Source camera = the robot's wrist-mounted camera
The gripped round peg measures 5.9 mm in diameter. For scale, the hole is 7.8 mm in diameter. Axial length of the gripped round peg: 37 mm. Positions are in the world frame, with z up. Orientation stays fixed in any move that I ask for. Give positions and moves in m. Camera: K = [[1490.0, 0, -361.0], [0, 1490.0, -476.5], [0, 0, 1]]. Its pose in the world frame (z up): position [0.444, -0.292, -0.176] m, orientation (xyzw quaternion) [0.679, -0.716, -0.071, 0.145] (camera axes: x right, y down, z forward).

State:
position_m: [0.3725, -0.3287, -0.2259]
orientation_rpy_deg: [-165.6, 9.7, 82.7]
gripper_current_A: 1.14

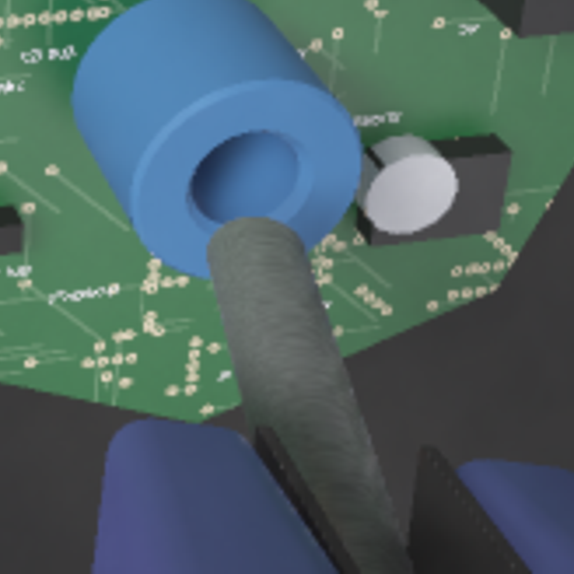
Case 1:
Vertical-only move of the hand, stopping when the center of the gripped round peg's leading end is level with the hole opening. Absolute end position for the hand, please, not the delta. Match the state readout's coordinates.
[0.3725, -0.3287, -0.2356]
